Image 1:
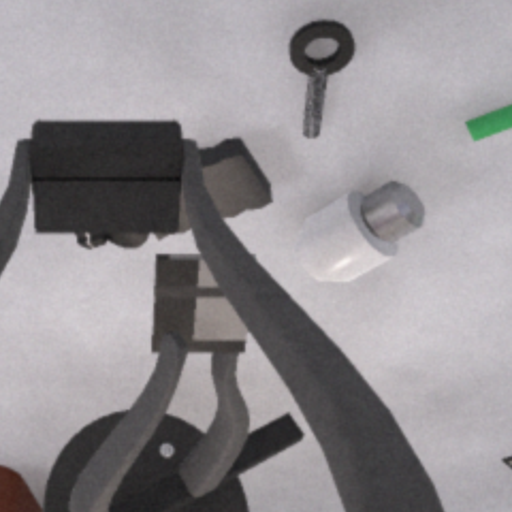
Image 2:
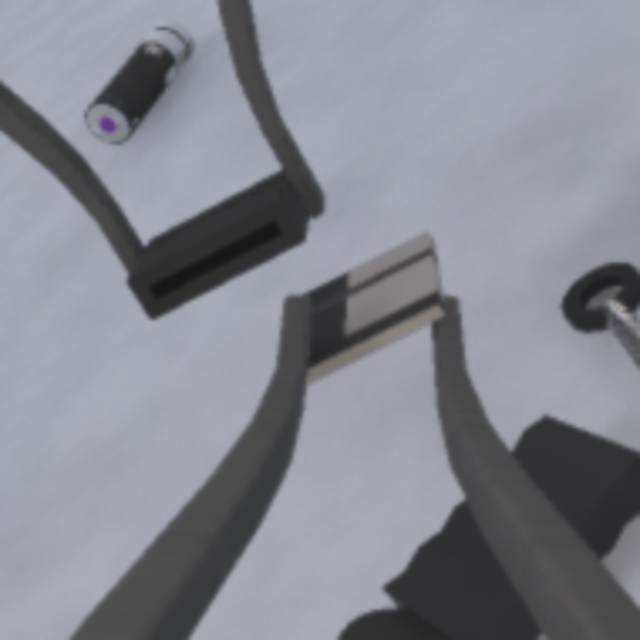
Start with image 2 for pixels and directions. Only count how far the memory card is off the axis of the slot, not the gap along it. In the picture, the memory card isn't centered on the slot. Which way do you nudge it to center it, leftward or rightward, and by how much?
Leftward, 23 mm

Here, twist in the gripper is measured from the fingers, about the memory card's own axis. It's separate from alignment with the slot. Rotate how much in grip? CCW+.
-29°

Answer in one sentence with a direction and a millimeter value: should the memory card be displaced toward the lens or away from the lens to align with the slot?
It should be displaced 10 mm away from the lens.
